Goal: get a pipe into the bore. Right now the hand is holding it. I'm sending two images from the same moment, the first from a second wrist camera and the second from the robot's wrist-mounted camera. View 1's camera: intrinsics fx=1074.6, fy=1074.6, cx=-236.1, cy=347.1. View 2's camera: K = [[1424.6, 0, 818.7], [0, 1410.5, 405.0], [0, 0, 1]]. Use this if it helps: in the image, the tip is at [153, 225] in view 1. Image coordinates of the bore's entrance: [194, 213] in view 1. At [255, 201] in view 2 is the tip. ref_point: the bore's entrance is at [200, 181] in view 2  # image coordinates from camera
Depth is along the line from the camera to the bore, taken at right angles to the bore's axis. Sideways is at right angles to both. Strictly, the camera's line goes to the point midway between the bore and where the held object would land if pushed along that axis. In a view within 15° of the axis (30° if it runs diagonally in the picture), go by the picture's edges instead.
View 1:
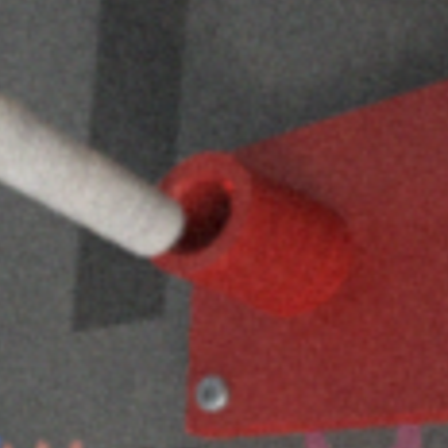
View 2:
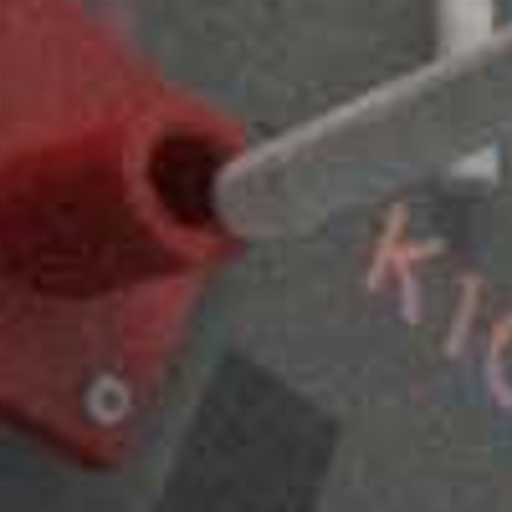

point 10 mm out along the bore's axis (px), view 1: [145, 190]
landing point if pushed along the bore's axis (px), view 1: [162, 228]

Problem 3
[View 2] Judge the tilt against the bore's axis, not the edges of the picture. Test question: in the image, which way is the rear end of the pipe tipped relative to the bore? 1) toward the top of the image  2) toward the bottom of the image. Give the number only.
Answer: 1

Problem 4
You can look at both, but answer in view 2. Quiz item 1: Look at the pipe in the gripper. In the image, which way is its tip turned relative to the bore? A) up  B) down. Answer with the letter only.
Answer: B

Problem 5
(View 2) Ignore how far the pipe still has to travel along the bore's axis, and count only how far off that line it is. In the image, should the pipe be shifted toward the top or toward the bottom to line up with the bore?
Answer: Toward the top

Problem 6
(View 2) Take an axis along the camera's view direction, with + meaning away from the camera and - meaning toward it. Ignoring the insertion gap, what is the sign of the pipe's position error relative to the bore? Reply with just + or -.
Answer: +

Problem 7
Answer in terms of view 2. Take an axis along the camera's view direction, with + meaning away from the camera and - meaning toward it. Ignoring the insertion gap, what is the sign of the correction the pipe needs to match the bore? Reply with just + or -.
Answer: -
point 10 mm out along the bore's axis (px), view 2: [267, 160]
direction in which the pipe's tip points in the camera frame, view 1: [0.77, 0.26, 0.58]
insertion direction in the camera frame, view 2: [-0.88, 0.13, 0.46]

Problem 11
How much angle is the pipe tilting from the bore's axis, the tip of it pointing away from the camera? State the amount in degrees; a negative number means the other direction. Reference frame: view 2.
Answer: +5

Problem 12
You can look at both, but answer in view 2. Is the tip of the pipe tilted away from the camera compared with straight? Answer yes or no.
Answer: yes
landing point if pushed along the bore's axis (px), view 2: [242, 204]
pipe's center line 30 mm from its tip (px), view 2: [443, 114]

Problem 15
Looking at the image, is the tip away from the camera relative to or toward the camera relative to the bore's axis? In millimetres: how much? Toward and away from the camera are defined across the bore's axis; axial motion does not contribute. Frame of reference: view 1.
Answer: away, 4 mm
